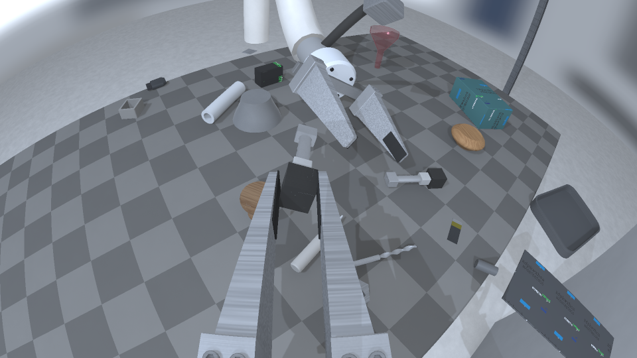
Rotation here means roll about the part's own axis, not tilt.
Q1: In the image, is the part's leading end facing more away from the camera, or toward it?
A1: Away
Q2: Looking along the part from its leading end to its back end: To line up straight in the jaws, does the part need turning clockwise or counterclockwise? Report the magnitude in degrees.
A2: Clockwise, 16°
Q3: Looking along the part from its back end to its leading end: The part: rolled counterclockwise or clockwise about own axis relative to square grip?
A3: Clockwise
